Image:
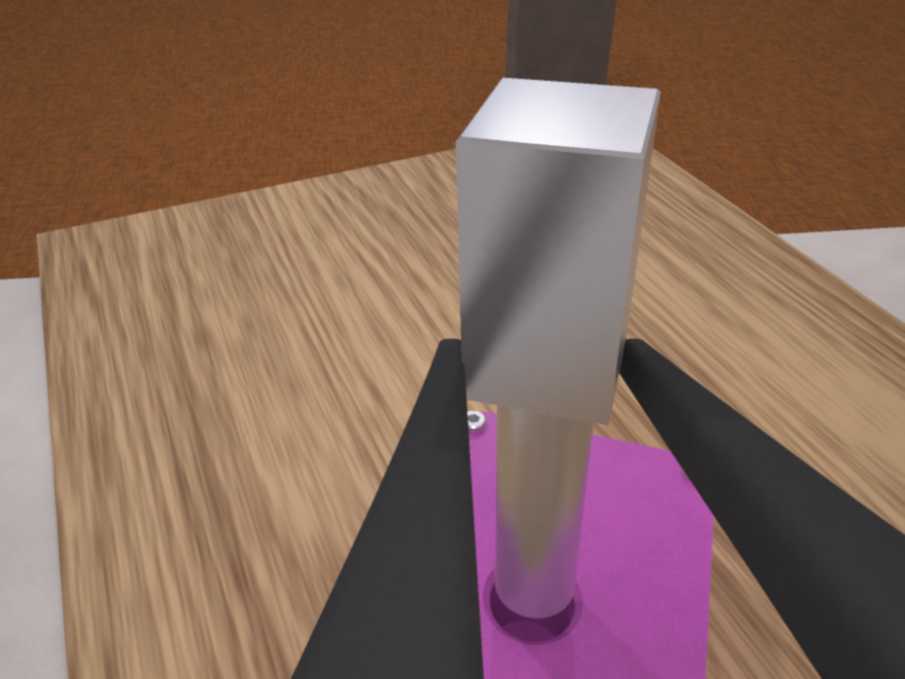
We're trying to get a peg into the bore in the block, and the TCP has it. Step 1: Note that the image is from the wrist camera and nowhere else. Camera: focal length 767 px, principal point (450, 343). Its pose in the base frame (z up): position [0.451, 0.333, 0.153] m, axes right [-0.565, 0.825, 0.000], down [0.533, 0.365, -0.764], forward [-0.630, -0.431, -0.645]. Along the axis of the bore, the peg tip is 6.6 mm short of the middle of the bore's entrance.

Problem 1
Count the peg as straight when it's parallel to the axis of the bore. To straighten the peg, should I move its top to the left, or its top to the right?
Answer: Top to the right

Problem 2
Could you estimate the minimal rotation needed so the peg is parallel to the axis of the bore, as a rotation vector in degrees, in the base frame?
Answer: [-3, 1, 0]

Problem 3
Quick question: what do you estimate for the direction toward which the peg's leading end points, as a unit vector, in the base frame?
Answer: [0.02, 0.05, -1.00]

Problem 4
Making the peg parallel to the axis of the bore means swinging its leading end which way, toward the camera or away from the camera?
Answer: Away

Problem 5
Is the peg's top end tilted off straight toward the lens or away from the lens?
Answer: Away from the lens, 2 degrees.

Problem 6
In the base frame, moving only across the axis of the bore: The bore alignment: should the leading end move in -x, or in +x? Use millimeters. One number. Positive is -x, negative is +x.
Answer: +0.4

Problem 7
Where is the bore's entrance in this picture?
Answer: (532, 597)

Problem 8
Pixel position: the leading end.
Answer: (534, 582)

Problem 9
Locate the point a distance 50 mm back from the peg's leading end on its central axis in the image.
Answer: (545, 408)

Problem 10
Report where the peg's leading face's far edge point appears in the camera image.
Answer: (538, 550)

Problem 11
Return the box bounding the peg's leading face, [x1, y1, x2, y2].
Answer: [495, 550, 574, 617]

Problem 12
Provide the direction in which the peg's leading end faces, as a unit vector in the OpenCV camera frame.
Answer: [0.03, 0.79, 0.61]

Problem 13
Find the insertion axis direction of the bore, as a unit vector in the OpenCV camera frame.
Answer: [0.00, 0.76, 0.65]

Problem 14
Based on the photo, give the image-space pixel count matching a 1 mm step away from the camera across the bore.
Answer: 4.1

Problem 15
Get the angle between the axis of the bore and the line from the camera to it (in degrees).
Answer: 32°

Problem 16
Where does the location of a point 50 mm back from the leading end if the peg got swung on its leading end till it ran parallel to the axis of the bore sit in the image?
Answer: (555, 418)

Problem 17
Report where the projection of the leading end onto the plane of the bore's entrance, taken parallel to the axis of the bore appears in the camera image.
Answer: (532, 599)
